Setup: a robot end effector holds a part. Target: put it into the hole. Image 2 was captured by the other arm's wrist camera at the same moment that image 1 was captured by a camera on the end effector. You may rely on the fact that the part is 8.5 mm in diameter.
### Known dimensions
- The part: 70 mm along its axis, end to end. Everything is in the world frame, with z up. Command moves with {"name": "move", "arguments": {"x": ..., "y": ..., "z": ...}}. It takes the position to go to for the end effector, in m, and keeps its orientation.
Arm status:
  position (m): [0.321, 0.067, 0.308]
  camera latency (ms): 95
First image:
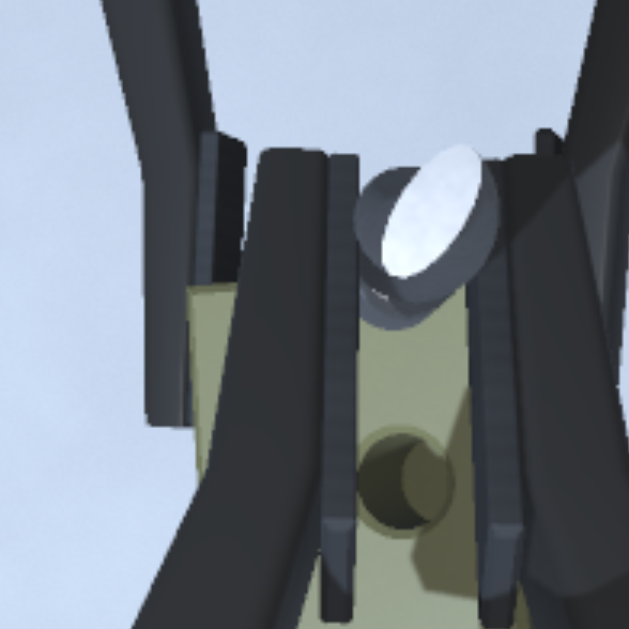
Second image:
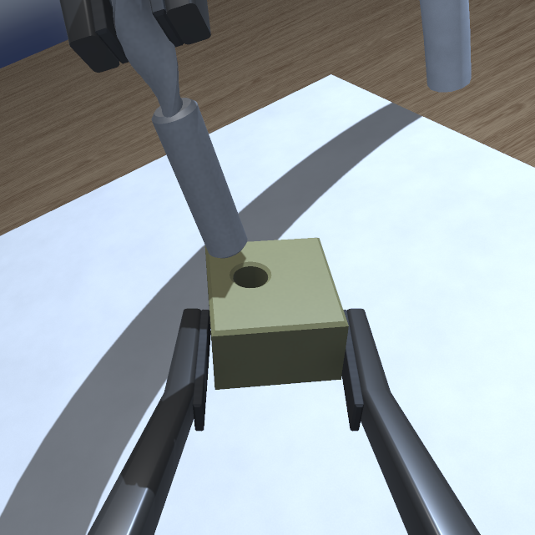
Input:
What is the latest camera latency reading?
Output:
95 ms
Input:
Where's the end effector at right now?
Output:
[0.321, 0.067, 0.308]
